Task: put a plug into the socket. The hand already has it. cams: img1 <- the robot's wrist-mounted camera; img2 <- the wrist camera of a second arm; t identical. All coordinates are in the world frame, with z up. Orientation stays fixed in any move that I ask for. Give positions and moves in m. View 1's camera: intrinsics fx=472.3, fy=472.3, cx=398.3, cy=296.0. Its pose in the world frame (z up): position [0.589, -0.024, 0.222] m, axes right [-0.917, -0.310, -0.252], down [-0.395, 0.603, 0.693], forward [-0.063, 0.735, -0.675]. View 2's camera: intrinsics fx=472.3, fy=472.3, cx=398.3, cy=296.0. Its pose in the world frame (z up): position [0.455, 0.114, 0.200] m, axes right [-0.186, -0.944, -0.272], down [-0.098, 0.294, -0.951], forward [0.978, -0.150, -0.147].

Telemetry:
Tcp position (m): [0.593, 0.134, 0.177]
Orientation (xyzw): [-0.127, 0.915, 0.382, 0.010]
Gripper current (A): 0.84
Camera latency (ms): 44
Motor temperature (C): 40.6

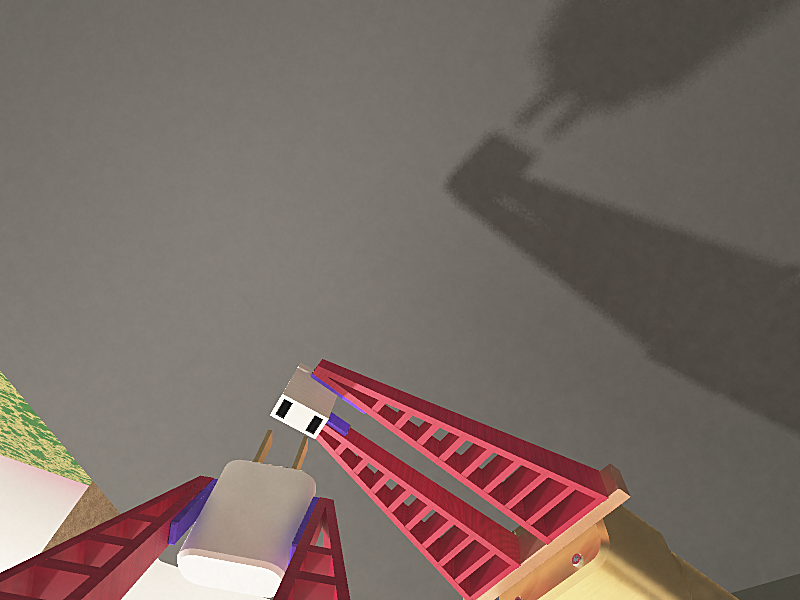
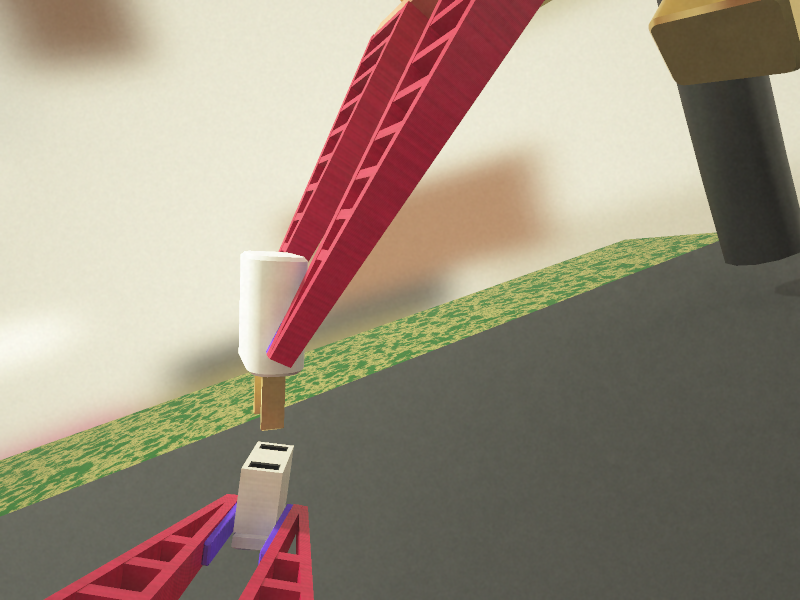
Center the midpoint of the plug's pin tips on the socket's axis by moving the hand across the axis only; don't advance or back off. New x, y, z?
[0.593, 0.132, 0.176]
